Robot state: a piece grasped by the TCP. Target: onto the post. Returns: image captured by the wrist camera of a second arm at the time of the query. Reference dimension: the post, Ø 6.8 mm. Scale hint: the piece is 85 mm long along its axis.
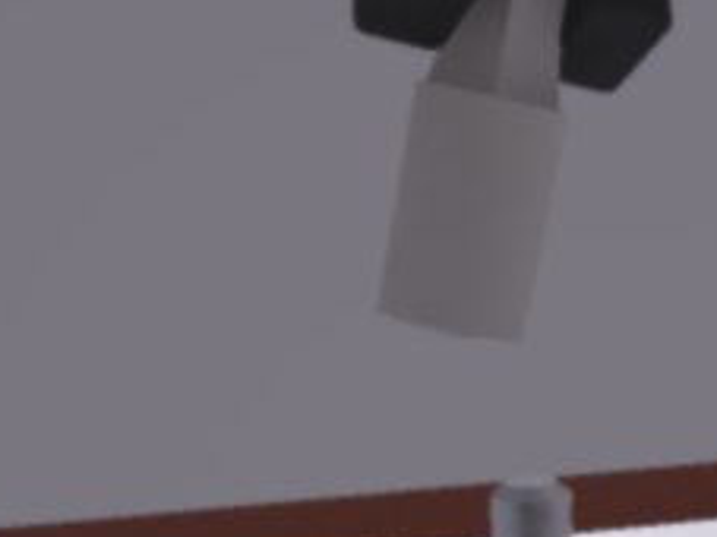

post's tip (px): (529, 481)
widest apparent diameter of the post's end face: 54 px
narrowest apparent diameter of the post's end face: 11 px
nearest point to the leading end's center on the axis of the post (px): (522, 345)
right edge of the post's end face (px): (556, 479)

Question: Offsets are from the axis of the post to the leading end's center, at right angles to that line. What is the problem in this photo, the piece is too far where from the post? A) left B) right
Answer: A
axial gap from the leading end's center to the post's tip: 11.6 mm

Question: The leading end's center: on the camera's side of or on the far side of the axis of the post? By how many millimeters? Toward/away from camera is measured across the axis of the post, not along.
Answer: 17.2 mm to the far side

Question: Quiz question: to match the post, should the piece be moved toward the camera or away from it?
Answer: Toward it
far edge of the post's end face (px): (528, 475)

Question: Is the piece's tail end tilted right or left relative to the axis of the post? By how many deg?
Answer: 15 deg right

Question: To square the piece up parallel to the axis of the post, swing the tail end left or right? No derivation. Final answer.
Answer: left
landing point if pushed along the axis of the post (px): (457, 447)
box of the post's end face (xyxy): [502, 475, 556, 486]
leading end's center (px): (449, 325)
